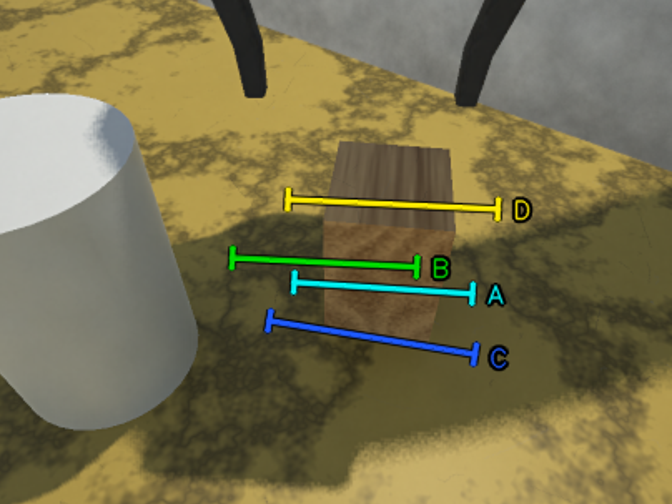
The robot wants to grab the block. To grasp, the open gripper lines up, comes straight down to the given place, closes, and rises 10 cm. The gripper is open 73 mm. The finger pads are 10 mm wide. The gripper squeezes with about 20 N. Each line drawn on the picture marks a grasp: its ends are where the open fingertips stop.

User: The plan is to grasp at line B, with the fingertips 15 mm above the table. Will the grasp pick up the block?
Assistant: No.
